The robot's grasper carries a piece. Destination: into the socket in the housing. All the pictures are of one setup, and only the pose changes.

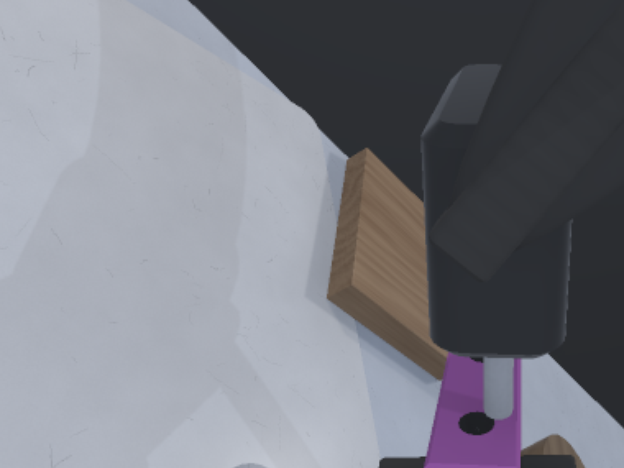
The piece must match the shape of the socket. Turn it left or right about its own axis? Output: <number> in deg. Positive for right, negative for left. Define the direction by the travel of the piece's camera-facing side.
0

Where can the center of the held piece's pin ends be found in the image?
(500, 372)

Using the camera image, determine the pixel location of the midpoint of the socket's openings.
(480, 385)

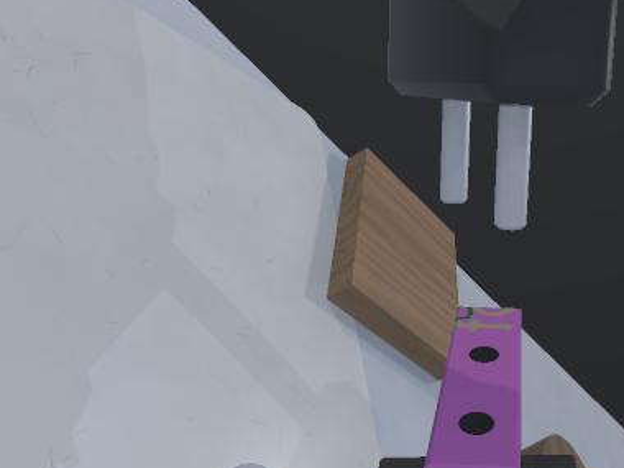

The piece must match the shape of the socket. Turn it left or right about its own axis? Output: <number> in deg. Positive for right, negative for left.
-30

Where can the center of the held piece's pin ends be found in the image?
(479, 213)

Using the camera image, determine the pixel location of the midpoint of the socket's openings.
(480, 385)

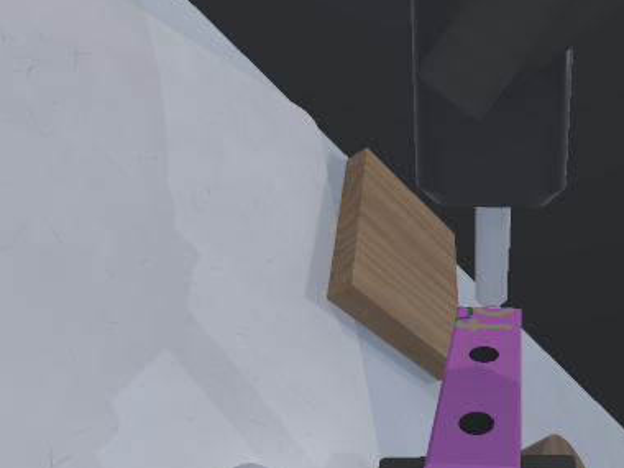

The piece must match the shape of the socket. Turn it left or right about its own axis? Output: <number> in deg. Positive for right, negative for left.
0

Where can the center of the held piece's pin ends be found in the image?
(494, 273)

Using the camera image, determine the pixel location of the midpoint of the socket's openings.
(480, 385)

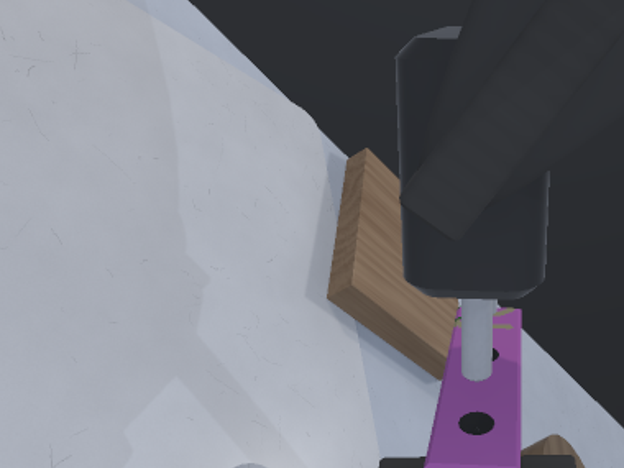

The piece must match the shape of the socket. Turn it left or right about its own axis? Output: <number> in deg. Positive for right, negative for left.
0

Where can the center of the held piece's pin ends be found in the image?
(480, 340)

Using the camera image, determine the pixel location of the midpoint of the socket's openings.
(480, 385)

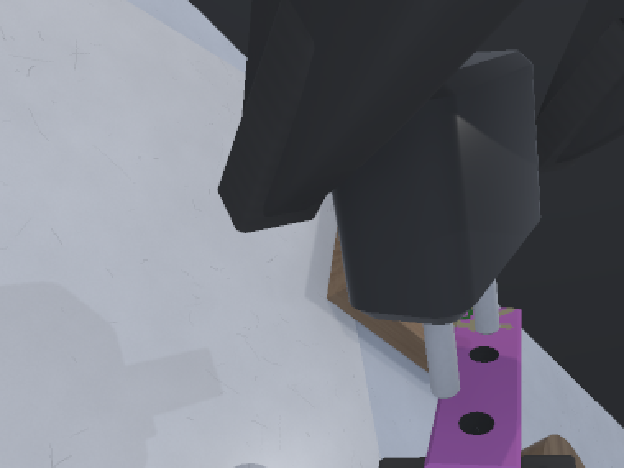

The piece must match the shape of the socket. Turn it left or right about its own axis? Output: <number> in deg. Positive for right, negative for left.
16

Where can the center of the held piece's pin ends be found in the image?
(468, 358)

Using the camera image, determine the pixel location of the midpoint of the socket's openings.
(480, 385)

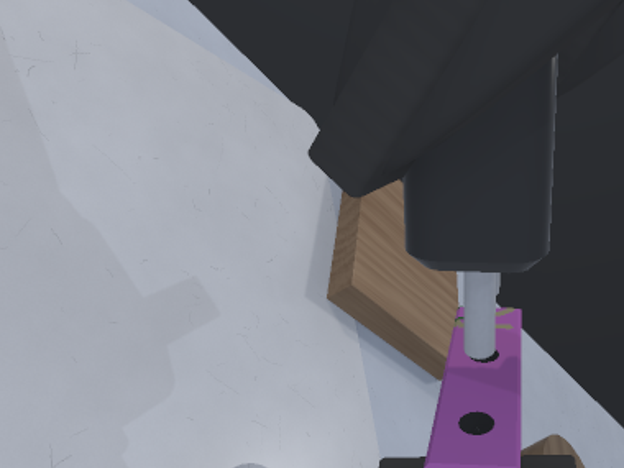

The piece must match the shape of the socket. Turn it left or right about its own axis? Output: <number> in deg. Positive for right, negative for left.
0

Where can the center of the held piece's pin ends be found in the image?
(483, 320)

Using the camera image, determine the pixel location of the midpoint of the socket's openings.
(480, 385)
